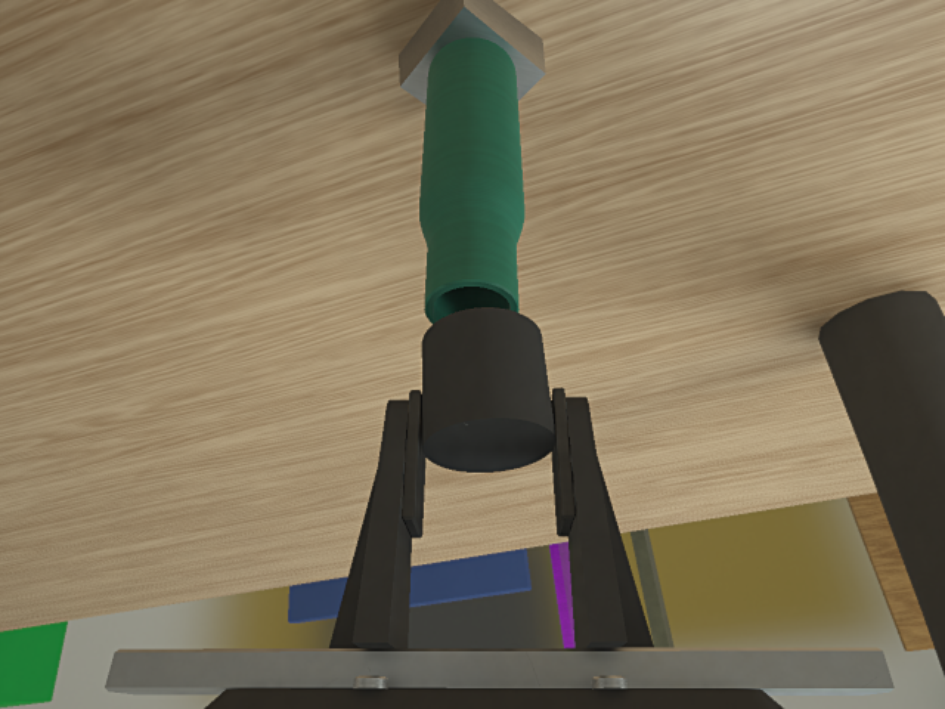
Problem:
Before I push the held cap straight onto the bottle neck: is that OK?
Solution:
Not yet. Swing the held cap's back end 3° to the left, pivoting on its leading end. Move the held cap 2.1 mm to the left and 1.7 mm nearer to the camera. Then push it straight on.
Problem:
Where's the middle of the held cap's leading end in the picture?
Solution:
(481, 342)
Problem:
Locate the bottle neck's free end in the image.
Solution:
(471, 311)
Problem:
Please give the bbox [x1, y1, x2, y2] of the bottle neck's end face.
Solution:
[425, 281, 517, 337]
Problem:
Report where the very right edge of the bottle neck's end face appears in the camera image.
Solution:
(517, 311)
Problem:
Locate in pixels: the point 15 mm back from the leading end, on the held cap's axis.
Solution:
(486, 406)
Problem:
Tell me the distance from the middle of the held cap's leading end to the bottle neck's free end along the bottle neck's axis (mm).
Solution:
6.8 mm
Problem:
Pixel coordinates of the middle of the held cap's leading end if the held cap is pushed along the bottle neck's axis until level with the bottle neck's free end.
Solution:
(481, 316)
